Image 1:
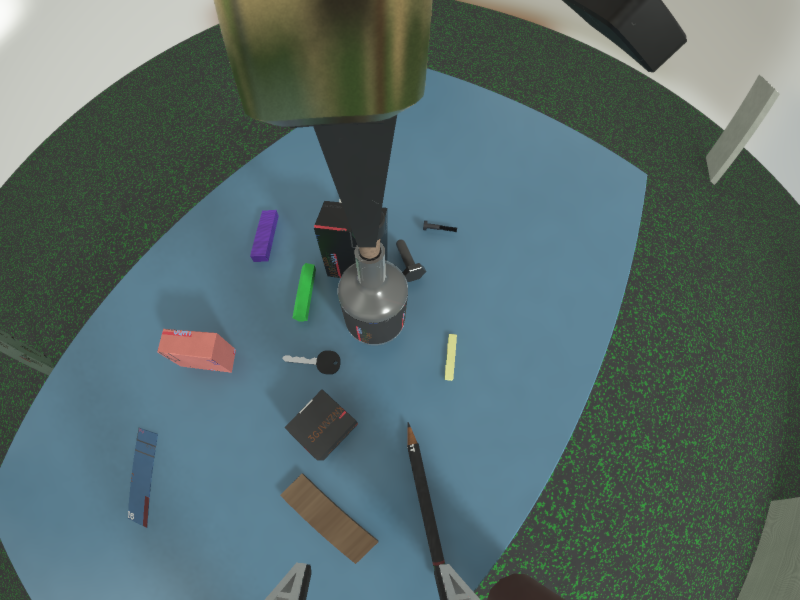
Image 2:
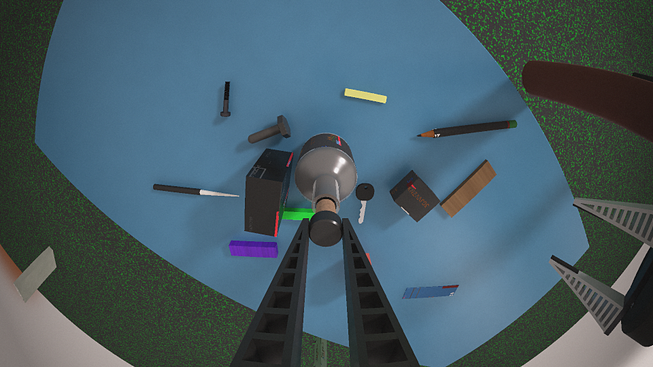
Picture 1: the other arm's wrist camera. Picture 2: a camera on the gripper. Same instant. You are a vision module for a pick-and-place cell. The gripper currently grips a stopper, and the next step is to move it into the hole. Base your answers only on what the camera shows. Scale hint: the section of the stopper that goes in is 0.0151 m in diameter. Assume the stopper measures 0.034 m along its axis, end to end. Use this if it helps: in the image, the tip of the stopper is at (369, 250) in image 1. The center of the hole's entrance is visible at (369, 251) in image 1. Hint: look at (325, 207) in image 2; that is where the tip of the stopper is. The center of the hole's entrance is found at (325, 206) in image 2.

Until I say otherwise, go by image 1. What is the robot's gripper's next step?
It's lined up and straight, so push it straight in.

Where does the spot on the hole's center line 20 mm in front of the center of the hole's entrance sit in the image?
(368, 232)

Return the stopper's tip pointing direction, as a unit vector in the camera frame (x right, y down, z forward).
[-0.02, 0.46, 0.89]

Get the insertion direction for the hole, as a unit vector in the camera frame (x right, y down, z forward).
[-0.02, 0.46, 0.89]

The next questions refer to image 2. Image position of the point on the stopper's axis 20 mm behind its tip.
(325, 222)

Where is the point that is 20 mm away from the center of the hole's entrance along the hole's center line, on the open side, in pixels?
(325, 221)

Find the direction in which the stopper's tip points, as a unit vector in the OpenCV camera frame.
[0.00, -0.42, 0.91]

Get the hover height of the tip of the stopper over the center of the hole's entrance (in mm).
1.2

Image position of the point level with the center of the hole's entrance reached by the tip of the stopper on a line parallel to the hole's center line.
(325, 206)

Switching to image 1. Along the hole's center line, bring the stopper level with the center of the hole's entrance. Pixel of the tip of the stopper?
(369, 251)
